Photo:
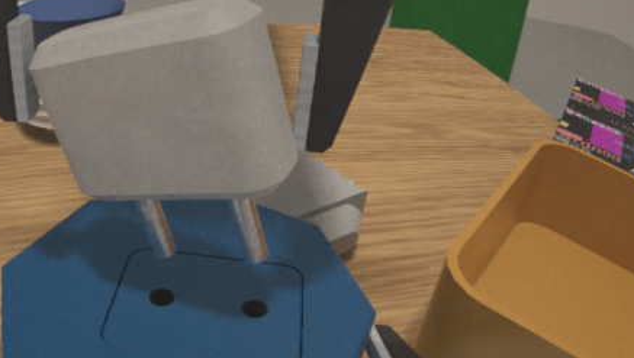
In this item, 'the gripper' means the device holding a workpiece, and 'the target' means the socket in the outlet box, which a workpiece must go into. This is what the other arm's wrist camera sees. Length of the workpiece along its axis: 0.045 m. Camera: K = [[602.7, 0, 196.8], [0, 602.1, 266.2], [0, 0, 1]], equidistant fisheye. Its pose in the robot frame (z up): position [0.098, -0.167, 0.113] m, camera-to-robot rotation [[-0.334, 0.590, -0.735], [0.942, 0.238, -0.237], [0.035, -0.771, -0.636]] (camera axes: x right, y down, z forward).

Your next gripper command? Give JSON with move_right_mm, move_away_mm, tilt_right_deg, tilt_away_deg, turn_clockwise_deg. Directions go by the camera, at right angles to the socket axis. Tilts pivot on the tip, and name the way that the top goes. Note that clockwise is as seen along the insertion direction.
{"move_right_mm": 0.2, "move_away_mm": 2.7, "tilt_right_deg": 18, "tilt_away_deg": -3, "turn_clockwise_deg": -17}
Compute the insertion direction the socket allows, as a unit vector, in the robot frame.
[0.00, 0.00, -1.00]
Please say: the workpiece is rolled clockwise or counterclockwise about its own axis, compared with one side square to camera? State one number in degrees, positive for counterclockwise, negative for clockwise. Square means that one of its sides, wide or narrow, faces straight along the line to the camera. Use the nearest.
-35
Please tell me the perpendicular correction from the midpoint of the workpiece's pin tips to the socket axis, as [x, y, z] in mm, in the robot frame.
[-2.7, -0.6, 0.0]
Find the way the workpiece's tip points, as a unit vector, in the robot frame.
[-0.03, 0.32, -0.95]
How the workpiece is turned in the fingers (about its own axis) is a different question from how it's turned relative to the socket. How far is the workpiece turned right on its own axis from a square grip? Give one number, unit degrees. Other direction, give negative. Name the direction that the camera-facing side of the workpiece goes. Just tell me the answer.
-16
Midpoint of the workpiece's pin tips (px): [210, 256]
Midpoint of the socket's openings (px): [208, 303]
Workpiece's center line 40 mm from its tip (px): [140, 50]
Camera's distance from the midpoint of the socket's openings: 12.2 cm
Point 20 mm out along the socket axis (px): [213, 222]
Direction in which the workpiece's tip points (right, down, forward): [0.28, 0.79, 0.55]
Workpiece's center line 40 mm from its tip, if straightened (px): [222, 45]
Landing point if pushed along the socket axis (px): [206, 312]
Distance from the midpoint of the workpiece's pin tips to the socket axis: 0.0027 m
